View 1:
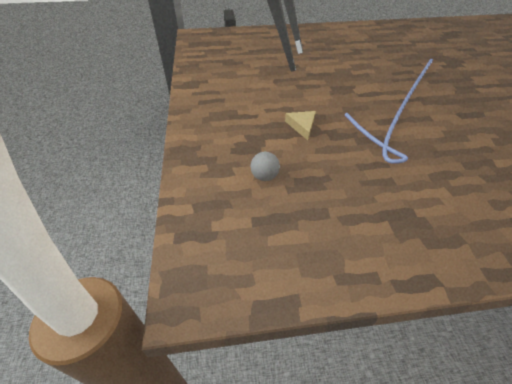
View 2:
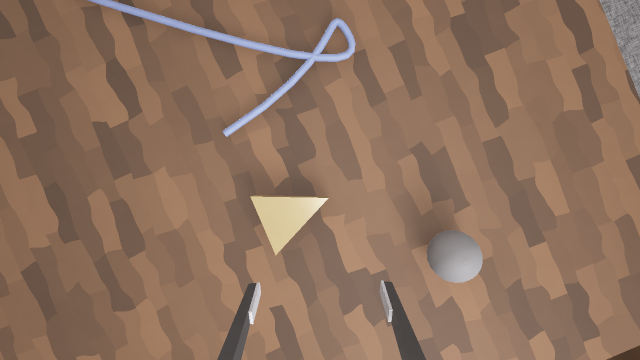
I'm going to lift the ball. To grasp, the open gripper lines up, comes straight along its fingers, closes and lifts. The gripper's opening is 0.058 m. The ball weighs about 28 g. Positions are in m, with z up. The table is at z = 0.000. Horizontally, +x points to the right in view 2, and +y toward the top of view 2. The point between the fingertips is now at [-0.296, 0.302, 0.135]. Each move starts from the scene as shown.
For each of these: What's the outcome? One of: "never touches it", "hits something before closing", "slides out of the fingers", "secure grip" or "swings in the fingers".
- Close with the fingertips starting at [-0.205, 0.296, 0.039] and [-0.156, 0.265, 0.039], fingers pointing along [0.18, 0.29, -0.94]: slides out of the fingers
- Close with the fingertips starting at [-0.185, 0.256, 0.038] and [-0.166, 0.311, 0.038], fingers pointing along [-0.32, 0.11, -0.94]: slides out of the fingers
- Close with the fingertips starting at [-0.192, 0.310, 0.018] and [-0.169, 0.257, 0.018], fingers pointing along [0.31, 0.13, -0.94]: secure grip
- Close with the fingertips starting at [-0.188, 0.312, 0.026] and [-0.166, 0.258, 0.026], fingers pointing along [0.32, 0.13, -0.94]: secure grip
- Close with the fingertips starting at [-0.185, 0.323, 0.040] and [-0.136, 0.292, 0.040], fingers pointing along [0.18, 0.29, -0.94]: never touches it
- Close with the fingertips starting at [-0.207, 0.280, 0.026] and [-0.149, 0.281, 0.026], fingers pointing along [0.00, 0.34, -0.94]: secure grip
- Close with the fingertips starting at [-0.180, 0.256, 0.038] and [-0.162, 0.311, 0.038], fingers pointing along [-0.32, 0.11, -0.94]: slides out of the fingers
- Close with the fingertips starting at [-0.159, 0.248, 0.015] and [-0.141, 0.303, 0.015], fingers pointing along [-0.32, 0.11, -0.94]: never touches it
